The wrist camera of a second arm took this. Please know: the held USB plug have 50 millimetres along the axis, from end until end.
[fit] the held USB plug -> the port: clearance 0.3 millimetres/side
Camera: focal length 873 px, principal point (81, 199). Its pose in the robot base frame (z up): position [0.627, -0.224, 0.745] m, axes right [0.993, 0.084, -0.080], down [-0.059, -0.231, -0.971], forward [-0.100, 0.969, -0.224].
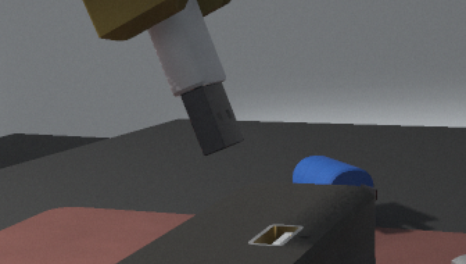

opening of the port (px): (276, 235)
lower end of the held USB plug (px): (224, 148)
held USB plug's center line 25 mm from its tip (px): (175, 23)
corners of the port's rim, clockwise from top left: (251, 243), (274, 225), (300, 227), (278, 245)
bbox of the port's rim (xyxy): [251, 225, 300, 245]
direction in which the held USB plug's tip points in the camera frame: [0.37, 0.93, 0.00]
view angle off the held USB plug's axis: 90 deg
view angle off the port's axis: 74 deg
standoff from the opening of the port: 17 mm
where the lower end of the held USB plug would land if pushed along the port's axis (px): (228, 235)

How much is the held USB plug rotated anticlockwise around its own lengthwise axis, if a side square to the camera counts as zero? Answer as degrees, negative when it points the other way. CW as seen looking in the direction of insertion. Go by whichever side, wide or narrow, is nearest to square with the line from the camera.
-19

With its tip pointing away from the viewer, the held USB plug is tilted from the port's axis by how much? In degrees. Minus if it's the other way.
-9

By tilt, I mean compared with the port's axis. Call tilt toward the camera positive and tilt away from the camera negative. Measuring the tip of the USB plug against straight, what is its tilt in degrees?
+9°

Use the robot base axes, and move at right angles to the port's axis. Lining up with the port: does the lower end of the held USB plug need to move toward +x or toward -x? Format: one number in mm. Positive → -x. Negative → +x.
-9

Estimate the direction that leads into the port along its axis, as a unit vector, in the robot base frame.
[0.00, 0.00, -1.00]

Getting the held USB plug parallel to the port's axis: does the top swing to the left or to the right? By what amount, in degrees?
right, 19 deg

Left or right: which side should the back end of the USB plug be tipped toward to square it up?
Right

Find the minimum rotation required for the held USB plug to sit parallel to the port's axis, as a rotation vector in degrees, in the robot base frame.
[11, 18, 0]

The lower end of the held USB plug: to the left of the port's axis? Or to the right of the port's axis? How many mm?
left, 9 mm

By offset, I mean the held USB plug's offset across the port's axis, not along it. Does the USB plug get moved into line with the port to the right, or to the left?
right

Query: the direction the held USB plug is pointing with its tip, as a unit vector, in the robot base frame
[0.31, -0.18, -0.93]
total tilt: 21 deg
